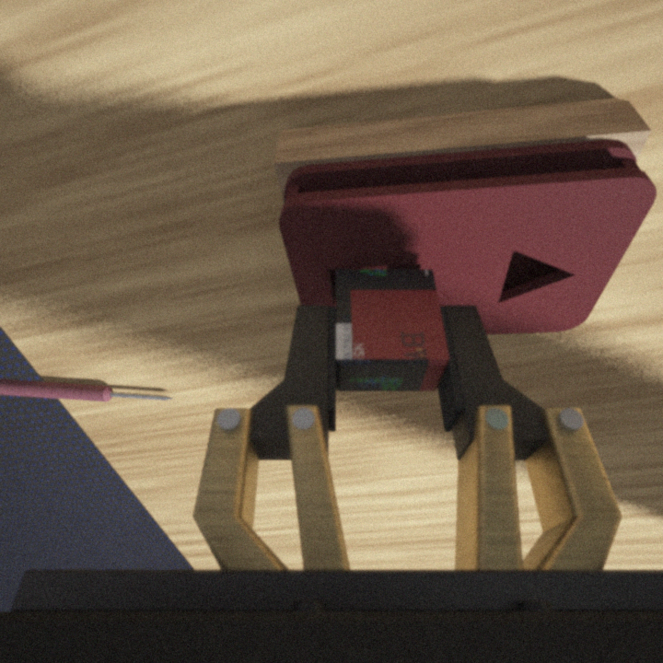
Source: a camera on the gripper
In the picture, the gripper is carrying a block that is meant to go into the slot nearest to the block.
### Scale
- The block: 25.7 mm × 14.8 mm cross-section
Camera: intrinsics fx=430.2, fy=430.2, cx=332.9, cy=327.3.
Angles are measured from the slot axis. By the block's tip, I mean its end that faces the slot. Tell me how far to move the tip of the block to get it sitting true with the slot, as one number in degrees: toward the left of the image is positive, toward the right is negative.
-2°
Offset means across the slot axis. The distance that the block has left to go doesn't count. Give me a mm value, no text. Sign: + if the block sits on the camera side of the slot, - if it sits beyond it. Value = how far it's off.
5.9
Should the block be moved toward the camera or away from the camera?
away from the camera
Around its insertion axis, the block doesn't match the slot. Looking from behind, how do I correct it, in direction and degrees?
Counter-clockwise by 7°
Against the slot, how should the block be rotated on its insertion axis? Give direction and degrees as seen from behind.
Anticlockwise 7°
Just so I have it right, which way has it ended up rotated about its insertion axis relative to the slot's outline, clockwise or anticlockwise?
Clockwise
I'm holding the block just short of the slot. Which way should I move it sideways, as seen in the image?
Left.
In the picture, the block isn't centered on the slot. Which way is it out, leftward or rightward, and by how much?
Rightward, 2.1 mm
